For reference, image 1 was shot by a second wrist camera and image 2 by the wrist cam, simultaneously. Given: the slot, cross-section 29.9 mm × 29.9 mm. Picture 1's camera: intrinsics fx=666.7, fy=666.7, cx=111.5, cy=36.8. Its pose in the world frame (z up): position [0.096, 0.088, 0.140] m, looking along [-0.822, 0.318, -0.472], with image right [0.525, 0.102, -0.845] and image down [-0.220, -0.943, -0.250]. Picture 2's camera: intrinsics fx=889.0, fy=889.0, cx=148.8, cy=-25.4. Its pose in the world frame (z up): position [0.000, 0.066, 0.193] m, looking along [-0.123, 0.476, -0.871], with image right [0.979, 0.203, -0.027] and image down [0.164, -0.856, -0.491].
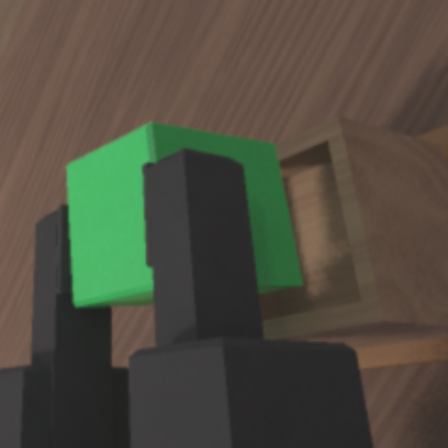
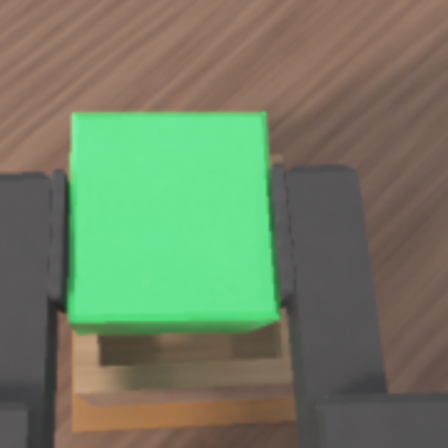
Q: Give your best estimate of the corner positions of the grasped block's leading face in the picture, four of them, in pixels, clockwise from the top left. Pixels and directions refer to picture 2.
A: (84, 171), (231, 170), (240, 327), (82, 330)
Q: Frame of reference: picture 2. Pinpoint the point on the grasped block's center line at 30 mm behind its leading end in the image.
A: (171, 214)
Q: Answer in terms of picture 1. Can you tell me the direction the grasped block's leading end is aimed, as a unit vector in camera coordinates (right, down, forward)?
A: [0.80, 0.21, 0.56]
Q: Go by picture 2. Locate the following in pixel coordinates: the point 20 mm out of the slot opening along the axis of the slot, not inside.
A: (185, 239)
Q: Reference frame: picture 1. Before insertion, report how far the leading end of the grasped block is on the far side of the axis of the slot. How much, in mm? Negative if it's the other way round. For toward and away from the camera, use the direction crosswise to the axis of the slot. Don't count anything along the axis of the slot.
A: 4
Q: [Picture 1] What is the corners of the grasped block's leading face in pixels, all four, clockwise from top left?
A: (190, 181), (275, 148), (301, 281), (207, 299)
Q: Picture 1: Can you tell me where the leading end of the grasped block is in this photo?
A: (240, 226)
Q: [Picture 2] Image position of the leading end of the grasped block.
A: (159, 247)
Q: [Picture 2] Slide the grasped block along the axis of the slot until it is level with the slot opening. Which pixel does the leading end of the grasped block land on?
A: (160, 257)
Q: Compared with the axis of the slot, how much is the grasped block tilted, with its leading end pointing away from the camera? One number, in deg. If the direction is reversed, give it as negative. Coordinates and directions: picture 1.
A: 5
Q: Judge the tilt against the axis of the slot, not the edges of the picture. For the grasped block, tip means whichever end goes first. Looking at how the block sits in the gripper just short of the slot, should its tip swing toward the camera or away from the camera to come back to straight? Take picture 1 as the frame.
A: Its tip should swing 5° toward the camera.
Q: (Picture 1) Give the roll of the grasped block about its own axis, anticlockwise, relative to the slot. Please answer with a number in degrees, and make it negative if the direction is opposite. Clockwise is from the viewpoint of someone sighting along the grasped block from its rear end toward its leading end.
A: -1
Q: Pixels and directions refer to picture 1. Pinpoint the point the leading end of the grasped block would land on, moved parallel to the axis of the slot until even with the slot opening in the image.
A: (270, 230)
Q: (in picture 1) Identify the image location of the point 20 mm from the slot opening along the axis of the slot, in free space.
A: (208, 222)
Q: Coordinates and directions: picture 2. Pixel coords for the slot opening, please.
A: (184, 266)
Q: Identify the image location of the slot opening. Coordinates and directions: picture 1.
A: (285, 234)
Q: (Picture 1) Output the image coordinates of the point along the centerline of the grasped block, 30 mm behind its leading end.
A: (121, 217)
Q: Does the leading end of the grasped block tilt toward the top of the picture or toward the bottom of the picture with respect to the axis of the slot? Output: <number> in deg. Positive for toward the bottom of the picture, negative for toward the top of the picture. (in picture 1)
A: -3
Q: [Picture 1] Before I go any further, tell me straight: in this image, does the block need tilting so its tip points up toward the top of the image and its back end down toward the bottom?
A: No
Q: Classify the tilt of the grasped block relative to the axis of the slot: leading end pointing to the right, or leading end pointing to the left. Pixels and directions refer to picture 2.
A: Left
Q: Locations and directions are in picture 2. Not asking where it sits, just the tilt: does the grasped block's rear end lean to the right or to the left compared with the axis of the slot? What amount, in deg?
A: Right, 4 deg
